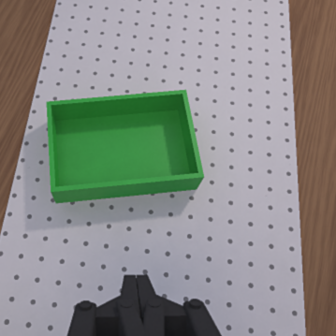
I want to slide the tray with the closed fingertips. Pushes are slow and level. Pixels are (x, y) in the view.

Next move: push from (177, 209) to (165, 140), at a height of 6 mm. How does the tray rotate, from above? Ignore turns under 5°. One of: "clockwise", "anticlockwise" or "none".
anticlockwise

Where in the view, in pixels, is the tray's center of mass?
(121, 148)

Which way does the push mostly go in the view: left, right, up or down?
up
